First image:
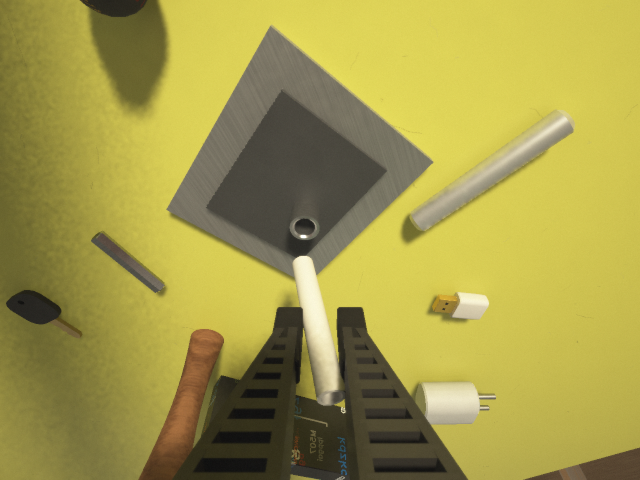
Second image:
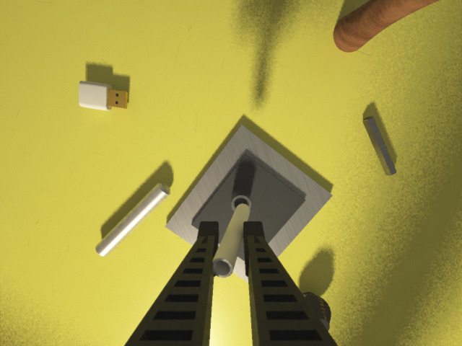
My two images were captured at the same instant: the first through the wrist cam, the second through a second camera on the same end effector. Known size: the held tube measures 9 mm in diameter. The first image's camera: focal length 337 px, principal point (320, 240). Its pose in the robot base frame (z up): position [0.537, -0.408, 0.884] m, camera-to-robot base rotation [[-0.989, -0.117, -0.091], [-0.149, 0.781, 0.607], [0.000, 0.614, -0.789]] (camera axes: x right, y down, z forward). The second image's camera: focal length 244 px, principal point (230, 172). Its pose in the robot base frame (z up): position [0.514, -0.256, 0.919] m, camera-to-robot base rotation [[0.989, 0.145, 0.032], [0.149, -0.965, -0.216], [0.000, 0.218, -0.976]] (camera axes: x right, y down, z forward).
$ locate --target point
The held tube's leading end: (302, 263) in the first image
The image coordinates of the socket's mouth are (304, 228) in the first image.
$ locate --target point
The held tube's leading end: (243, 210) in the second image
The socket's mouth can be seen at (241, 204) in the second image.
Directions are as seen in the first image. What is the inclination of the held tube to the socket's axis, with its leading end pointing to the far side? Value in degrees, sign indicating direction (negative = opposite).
+1.4
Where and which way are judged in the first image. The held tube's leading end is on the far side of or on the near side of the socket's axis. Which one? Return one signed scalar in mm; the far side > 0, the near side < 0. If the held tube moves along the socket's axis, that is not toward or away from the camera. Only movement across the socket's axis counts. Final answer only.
+4
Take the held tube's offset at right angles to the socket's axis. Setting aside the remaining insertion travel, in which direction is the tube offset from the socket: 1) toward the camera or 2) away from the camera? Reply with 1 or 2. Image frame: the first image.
2
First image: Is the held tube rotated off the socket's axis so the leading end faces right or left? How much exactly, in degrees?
left, 10.5°
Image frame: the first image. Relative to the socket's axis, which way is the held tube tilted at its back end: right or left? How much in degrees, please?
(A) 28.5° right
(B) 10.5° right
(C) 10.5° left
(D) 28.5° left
B
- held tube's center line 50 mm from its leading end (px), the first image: (325, 366)
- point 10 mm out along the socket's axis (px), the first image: (303, 241)
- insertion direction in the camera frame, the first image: [0.00, -0.61, 0.79]
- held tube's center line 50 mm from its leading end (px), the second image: (227, 253)
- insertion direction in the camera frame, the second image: [0.00, -0.22, 0.98]
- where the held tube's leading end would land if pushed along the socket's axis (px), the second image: (241, 199)
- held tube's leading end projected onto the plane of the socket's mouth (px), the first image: (304, 234)
